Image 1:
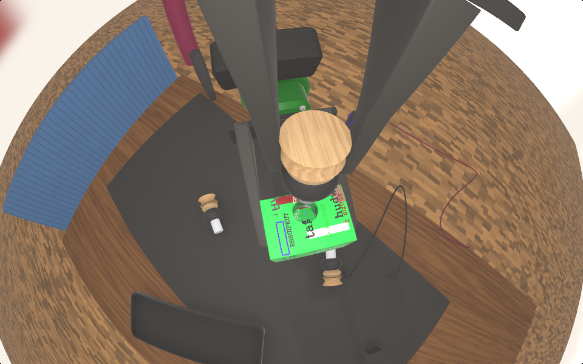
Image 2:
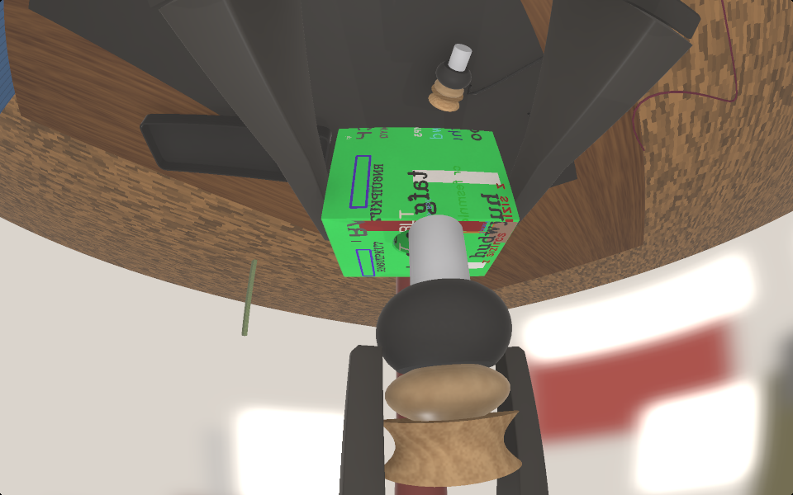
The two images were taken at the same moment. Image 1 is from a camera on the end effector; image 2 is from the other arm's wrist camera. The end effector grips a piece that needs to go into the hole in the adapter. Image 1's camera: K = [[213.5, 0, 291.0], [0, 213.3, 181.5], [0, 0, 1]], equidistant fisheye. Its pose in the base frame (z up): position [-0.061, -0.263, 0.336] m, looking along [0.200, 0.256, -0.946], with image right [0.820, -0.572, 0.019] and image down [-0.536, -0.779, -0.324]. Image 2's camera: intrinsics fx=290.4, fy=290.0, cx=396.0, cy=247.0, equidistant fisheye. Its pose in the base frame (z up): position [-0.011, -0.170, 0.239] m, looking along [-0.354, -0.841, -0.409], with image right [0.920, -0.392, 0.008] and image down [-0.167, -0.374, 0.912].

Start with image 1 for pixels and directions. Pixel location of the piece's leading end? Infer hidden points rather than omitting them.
x=307, y=193

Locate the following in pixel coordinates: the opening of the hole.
x=305, y=210

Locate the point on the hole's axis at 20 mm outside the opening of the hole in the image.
x=307, y=200

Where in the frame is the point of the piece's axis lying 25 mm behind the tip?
x=310, y=176

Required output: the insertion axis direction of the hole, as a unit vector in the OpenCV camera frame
[0.01, 0.40, 0.92]

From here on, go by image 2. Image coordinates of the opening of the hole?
x=419, y=243

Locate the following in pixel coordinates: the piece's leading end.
x=435, y=230

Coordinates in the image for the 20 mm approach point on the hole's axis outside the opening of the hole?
x=422, y=305

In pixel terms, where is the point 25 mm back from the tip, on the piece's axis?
x=443, y=318

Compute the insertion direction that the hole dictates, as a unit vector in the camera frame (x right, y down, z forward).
[0.00, -0.87, 0.49]

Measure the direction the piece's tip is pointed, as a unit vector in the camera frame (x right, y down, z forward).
[-0.01, -0.85, 0.52]

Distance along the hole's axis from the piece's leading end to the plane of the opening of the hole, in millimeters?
1.8 mm

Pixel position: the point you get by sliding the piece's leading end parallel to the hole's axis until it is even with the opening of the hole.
x=434, y=225

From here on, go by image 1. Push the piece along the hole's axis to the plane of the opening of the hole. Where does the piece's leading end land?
x=307, y=194

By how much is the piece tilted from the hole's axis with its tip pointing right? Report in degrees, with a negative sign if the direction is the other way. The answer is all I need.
1

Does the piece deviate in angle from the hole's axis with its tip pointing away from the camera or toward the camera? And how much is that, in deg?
Toward, 2°

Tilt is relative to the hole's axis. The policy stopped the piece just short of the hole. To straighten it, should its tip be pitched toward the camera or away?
Its tip should be pitched away from the camera.

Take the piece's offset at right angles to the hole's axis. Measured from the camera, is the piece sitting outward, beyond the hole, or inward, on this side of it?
Outward

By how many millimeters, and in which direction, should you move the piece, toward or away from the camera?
10.7 mm toward the camera

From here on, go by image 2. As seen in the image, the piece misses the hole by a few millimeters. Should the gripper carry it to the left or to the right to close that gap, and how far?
To the left, 4.7 mm

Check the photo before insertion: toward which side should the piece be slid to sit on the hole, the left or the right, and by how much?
The left, 4.7 mm
